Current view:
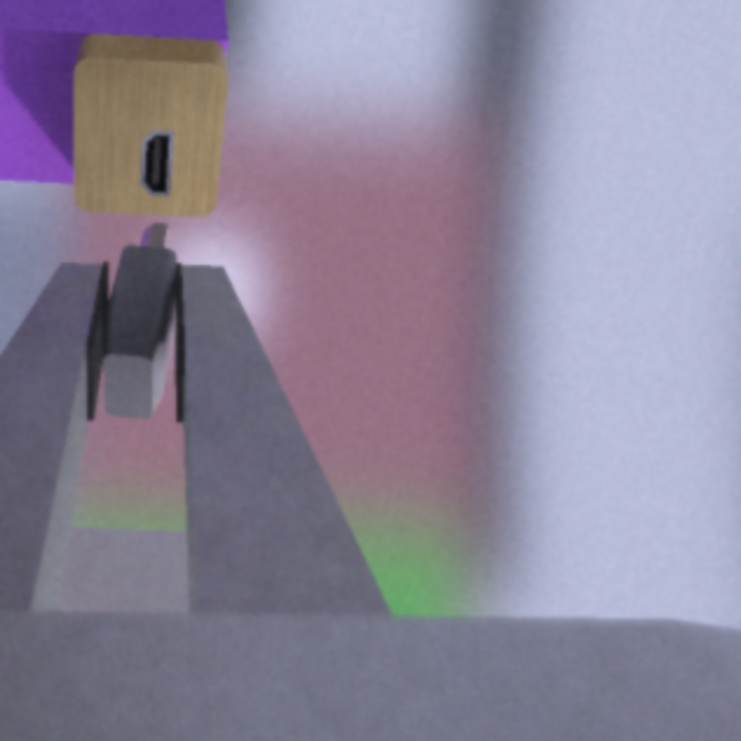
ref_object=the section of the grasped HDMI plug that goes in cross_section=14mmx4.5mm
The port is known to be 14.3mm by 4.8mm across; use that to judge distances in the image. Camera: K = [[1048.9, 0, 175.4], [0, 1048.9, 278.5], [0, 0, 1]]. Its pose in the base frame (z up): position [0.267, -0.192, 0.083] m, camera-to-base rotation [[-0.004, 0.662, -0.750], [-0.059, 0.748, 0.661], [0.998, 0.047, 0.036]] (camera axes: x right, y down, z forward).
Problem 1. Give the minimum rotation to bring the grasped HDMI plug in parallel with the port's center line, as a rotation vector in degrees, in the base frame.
[0, -6, 0]

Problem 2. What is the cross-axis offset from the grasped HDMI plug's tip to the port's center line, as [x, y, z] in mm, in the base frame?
[0.3, 4.6, -0.1]

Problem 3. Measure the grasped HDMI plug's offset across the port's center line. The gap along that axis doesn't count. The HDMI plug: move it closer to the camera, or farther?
Farther

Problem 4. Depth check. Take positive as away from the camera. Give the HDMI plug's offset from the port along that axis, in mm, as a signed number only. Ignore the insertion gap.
-5

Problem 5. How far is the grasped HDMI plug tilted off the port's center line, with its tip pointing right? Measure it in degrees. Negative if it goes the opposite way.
6

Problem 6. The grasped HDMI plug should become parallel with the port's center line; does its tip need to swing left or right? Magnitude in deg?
Left, 6°

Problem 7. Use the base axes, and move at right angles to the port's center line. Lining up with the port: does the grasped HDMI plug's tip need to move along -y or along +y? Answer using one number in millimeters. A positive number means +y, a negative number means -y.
5

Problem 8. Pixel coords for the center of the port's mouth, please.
(156, 163)

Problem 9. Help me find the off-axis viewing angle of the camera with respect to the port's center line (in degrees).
31°

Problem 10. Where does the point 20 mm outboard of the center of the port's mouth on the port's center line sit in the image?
(155, 216)

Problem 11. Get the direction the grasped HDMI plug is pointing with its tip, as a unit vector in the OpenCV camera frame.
[0.10, -0.61, 0.79]

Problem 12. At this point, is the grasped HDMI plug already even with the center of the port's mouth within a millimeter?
No

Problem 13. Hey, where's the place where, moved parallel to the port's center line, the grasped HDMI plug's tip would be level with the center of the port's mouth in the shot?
(158, 144)

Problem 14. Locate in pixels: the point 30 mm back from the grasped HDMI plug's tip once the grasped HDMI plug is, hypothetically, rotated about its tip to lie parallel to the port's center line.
(152, 365)

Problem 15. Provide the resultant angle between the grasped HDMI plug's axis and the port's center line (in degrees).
6°
